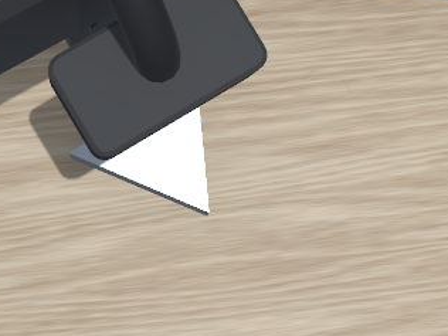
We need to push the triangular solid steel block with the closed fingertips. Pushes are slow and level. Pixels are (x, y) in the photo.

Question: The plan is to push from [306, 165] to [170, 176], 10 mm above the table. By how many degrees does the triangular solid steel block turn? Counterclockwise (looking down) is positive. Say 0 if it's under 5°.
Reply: -38
